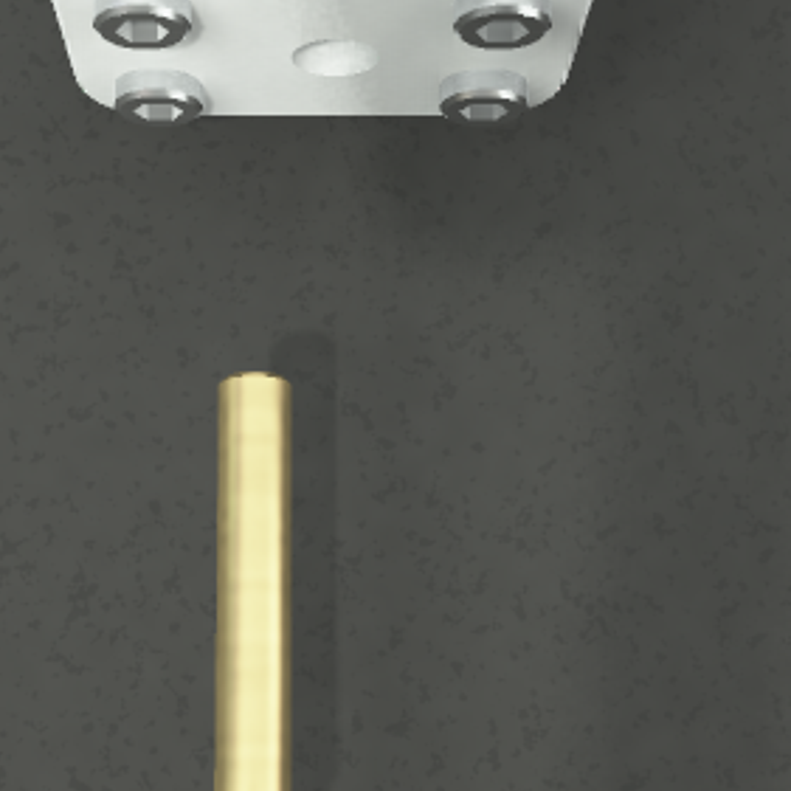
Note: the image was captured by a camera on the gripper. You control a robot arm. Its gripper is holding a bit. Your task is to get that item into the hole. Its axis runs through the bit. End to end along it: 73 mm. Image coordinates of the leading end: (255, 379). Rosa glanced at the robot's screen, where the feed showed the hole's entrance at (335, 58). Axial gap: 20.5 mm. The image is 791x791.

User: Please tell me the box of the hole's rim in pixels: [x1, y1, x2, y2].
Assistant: [291, 39, 379, 75]
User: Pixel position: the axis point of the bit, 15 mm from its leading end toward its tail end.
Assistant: (253, 609)
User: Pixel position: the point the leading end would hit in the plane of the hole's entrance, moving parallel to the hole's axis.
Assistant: (256, 76)
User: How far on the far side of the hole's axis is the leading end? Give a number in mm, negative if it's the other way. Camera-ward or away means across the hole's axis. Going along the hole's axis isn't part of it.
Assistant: 3.0
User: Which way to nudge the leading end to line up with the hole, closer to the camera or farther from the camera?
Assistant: closer
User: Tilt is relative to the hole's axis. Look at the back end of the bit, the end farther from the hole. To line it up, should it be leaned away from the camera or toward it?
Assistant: Away
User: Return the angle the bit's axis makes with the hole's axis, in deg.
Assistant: 2.4
